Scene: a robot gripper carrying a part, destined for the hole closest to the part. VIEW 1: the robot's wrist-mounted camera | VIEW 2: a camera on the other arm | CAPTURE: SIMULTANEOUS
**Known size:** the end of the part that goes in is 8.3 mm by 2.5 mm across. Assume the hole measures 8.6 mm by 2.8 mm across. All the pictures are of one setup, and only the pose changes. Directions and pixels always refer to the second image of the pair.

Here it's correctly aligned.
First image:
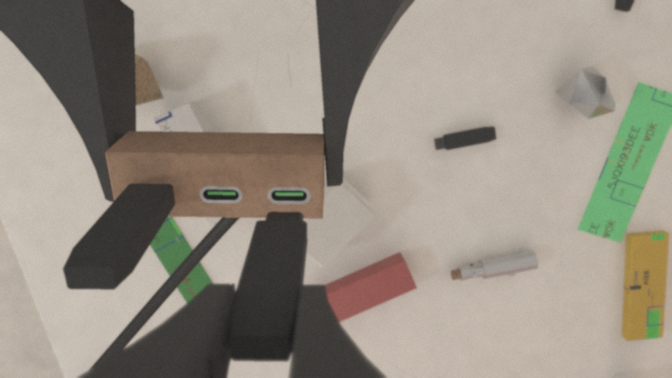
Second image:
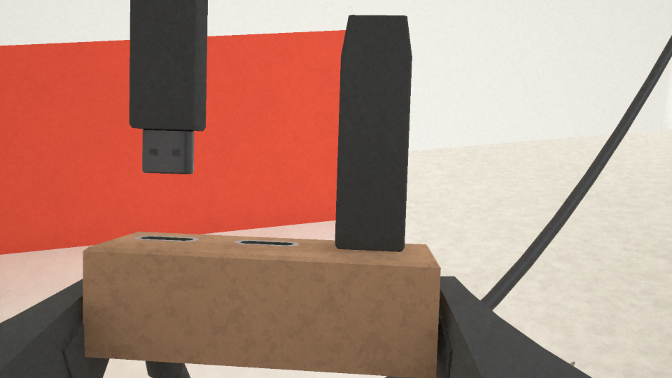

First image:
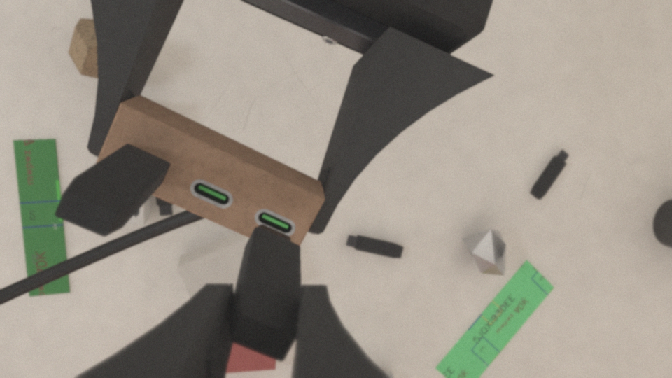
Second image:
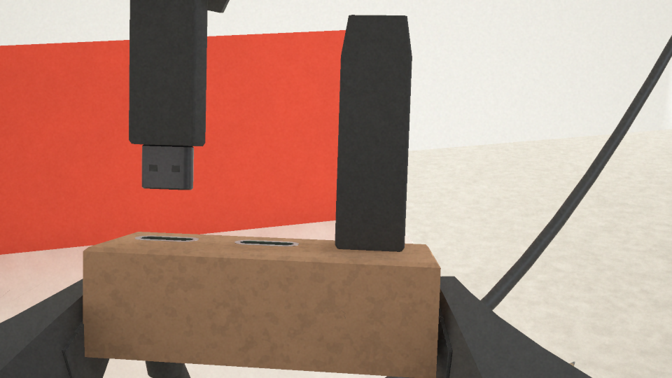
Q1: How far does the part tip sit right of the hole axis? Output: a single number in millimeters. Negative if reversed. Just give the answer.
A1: 0

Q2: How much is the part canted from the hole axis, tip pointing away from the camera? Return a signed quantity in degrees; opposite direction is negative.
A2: 0
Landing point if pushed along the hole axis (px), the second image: [166, 238]

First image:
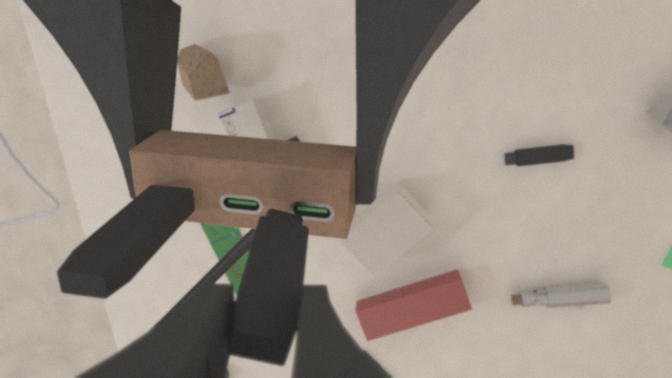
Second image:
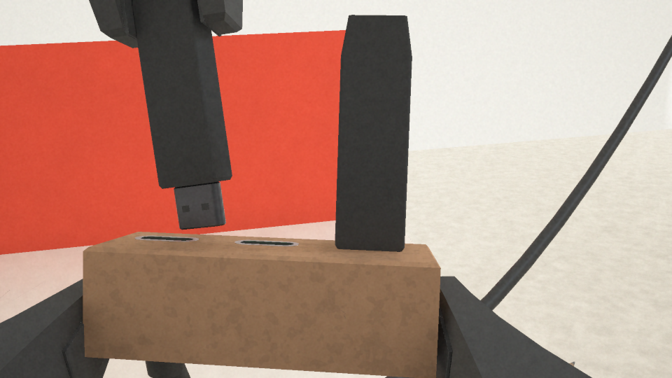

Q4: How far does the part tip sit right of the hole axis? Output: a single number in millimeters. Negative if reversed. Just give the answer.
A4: 6

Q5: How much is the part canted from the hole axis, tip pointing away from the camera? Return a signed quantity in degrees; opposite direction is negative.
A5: -3
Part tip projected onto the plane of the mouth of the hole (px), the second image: [202, 239]

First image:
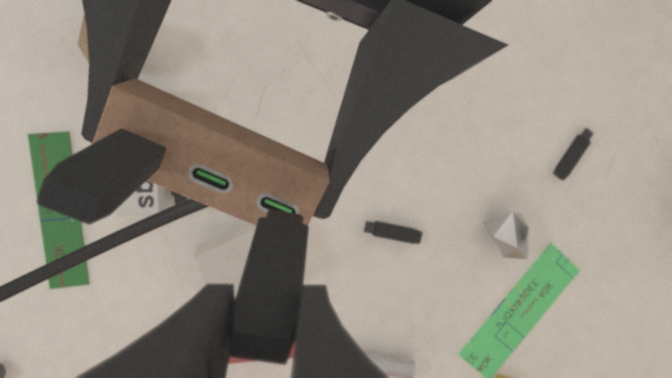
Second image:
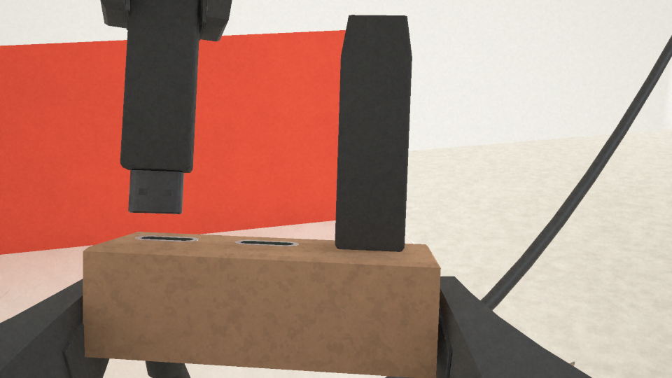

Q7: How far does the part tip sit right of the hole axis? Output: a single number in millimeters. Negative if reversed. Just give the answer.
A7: -2

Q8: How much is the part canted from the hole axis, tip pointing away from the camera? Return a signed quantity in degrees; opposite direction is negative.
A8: -7
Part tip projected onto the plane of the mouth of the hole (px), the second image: [155, 238]

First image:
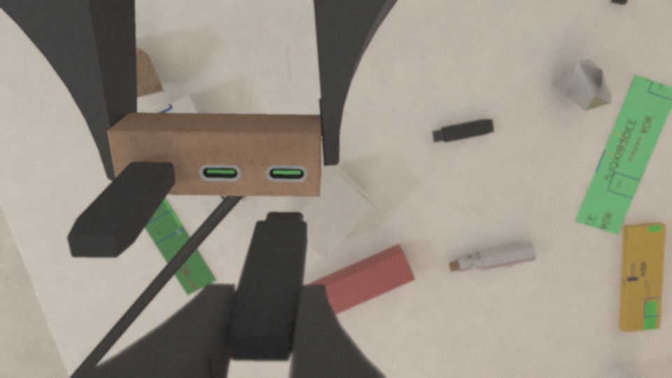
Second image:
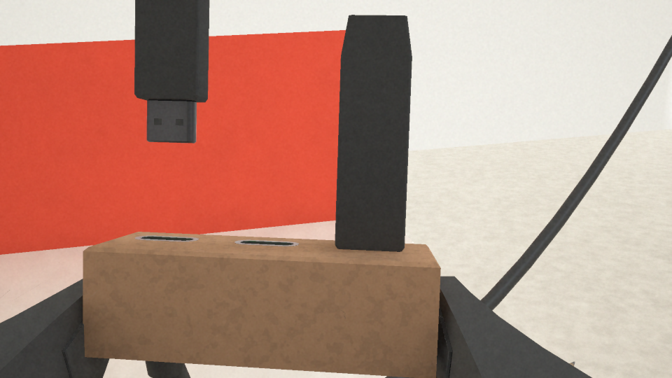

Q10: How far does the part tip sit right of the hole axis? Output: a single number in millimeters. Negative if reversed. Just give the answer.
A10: 0

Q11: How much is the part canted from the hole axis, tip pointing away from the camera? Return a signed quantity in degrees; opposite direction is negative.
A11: 0
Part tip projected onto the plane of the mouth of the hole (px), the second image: [170, 235]

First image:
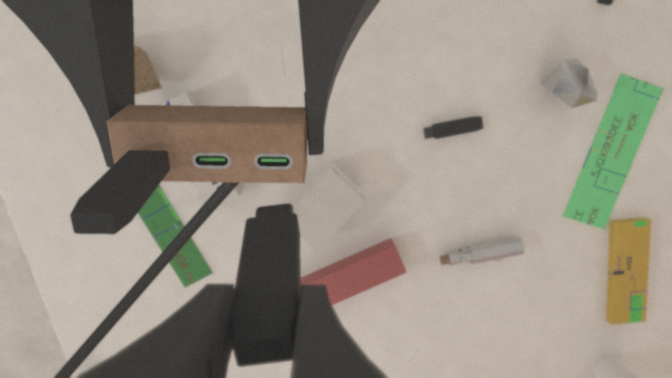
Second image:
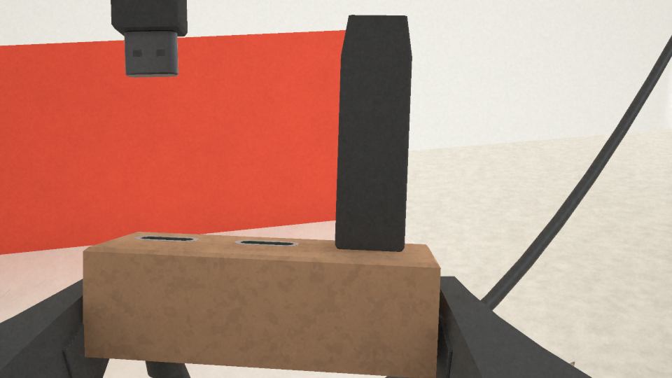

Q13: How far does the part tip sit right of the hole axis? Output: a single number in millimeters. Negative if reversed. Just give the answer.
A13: -3

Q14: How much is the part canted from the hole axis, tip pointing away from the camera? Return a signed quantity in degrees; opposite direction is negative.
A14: -5
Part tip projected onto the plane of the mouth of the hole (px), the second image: [150, 237]
